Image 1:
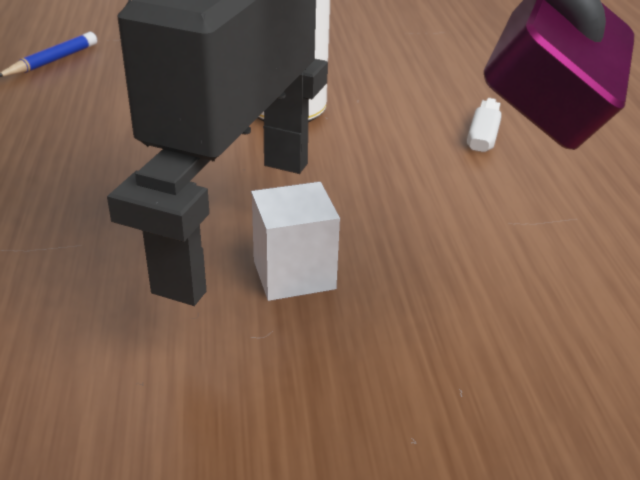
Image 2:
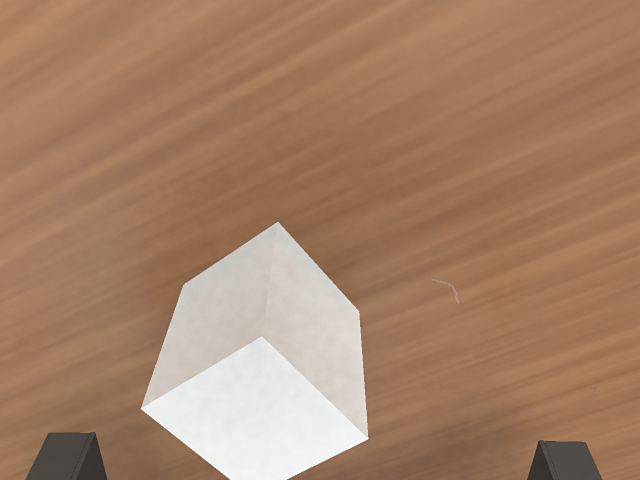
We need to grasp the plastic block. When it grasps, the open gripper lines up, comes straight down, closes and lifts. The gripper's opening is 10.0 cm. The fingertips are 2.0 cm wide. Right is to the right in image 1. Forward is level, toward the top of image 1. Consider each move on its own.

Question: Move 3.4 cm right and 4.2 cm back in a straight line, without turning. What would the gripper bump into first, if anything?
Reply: The plastic block

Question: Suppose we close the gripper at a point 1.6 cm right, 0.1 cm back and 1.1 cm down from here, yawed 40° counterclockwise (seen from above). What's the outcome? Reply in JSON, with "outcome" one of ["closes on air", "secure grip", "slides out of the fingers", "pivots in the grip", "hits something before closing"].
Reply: {"outcome": "secure grip"}

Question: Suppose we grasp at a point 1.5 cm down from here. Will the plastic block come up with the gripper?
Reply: No.

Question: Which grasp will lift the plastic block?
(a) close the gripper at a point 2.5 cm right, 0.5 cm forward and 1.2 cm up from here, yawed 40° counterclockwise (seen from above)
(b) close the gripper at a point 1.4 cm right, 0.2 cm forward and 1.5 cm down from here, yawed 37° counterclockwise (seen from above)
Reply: (b)

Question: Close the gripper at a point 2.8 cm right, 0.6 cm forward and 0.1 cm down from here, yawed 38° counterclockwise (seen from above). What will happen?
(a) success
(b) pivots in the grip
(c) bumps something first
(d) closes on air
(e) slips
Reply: a
